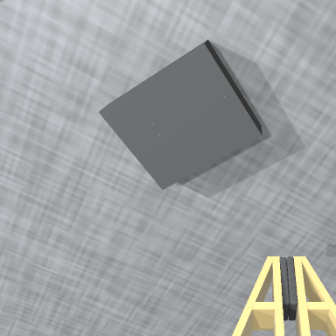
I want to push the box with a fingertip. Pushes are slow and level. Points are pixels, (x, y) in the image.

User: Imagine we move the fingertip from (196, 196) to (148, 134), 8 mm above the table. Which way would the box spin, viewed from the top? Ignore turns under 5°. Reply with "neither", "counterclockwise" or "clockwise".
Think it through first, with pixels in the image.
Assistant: In the image, it goes mostly up.
The center of mass is at (183, 119).
The push's line passes left of the center of mass.
Pushing up, left of the center of mass, turns it clockwise.
Answer: clockwise
